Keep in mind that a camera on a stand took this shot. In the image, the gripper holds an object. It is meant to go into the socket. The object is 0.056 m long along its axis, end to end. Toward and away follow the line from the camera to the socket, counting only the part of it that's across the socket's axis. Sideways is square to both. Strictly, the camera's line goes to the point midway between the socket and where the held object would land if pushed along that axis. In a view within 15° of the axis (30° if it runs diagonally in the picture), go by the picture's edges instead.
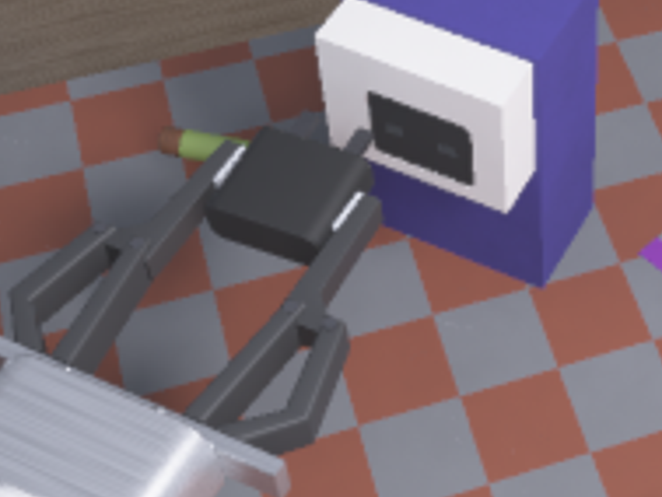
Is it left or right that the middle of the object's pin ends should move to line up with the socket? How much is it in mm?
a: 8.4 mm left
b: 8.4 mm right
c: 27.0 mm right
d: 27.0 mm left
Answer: c
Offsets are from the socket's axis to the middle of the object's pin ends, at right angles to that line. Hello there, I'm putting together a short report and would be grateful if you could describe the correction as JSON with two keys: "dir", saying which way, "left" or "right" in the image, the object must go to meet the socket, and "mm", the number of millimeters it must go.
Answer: {"dir": "right", "mm": 27.0}
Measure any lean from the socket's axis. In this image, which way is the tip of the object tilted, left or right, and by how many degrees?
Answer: Left, 4 degrees
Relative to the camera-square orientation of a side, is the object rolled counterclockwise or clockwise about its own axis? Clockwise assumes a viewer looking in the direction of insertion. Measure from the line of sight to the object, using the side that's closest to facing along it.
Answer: Counterclockwise
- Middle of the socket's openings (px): [420, 139]
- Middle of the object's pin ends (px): [339, 123]
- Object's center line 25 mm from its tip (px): [306, 173]
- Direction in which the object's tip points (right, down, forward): [0.33, -0.68, 0.65]
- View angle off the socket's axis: 58 degrees
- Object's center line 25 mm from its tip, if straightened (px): [302, 171]
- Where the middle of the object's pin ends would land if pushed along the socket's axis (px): [348, 111]
